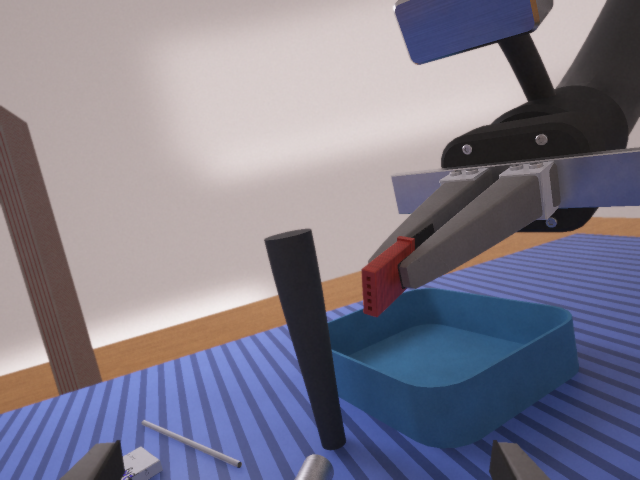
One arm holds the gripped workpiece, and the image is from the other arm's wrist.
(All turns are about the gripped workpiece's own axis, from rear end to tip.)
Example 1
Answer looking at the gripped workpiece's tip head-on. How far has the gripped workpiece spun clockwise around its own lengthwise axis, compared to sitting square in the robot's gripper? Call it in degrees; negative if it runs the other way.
11
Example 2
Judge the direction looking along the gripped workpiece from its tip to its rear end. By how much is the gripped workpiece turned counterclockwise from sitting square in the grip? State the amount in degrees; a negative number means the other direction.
-11
